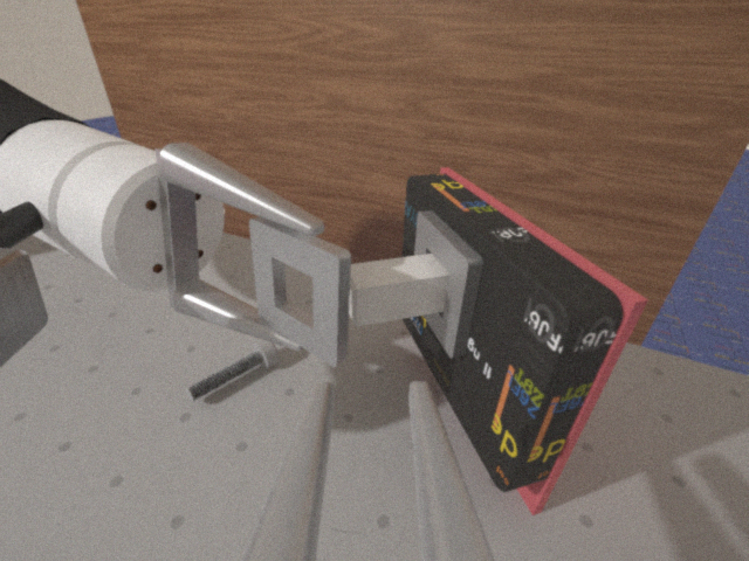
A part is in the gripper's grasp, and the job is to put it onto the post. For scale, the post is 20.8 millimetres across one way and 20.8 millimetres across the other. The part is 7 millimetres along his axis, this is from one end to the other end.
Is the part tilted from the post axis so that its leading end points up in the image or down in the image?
up
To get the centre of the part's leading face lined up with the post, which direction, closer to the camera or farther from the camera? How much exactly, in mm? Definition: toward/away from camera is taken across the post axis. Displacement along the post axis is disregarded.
Unclear from this view: probably between 2.0 mm closer and 11.0 mm farther. I'd look again from closer, or from another side.
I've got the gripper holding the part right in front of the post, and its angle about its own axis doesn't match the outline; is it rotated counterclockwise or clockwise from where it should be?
It's rotated 2° counterclockwise from where it should be.
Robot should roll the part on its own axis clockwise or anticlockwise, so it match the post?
clockwise
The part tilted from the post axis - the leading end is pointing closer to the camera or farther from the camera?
farther
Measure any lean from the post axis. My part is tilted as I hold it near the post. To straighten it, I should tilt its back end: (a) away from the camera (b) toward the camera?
a
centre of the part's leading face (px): (304, 287)
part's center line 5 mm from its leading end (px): (295, 291)
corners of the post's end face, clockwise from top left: (343, 270), (352, 290), (352, 322), (344, 300)
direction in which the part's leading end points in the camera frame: [0.62, -0.35, 0.70]
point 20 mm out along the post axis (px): (304, 302)
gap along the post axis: 19.1 mm
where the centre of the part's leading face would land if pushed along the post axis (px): (346, 281)
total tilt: 35°
